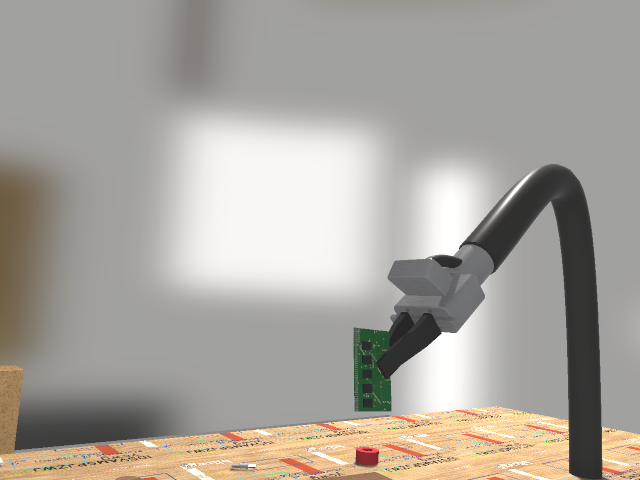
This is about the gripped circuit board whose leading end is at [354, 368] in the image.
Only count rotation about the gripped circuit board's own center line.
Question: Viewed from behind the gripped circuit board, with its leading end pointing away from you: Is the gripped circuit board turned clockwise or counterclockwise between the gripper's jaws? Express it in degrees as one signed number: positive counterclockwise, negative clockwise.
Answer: -9.2

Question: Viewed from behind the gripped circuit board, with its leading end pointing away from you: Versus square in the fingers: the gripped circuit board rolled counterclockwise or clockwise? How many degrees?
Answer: clockwise, 9.2 degrees

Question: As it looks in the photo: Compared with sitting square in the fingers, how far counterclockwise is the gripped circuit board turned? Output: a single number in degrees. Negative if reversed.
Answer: 9.2
